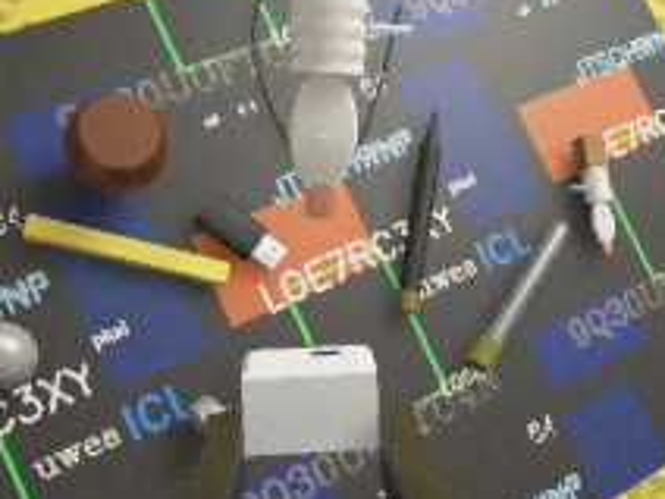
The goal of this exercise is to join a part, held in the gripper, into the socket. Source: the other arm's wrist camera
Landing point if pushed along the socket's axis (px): (324, 353)
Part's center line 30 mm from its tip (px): (327, 52)

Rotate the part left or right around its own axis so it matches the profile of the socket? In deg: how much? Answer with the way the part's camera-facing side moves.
Hard to tell from this view: probably between 26.0° left and 26.0° right. A closer look or another angle would help.

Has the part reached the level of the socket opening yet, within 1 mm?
No

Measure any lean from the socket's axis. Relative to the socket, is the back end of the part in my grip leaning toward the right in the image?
Yes

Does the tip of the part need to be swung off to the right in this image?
Yes.

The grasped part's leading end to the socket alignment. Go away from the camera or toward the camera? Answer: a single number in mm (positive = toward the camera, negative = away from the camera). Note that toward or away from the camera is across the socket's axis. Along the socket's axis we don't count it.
0.0
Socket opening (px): (325, 353)
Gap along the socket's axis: 25.9 mm
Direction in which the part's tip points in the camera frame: [-0.05, 0.98, 0.18]
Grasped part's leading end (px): (319, 218)
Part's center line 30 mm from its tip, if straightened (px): (312, 52)
